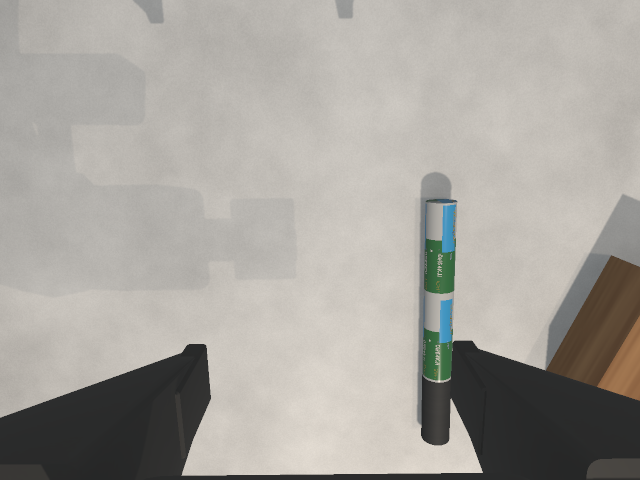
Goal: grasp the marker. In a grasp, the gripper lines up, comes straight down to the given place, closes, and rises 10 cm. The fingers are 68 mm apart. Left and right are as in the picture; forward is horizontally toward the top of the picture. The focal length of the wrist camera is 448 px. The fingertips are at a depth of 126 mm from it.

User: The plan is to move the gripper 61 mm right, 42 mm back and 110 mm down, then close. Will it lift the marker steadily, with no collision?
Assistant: No.
